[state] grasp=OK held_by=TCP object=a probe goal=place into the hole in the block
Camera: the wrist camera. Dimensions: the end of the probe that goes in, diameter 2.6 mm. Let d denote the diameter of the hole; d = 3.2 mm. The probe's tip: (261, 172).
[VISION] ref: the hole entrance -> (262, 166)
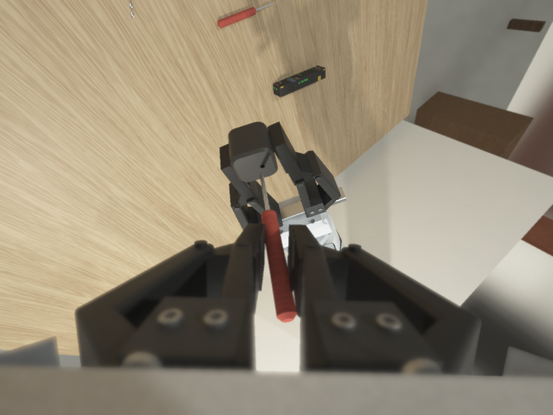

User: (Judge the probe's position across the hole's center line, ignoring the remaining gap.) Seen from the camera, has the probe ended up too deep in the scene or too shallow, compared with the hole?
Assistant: Too deep
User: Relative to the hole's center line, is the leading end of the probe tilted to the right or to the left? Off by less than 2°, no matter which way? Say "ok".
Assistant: ok
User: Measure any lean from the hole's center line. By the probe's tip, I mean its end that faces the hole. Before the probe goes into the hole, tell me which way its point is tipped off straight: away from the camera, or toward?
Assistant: Away
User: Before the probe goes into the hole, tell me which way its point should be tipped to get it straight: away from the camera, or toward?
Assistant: Toward
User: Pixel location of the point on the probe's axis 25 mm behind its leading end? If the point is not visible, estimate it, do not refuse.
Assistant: (265, 199)
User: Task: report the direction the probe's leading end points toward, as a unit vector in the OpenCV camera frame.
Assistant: [-0.16, -0.74, 0.65]
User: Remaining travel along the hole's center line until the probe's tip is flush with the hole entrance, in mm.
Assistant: 3.0 mm
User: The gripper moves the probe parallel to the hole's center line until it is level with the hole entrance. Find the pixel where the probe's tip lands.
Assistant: (260, 169)
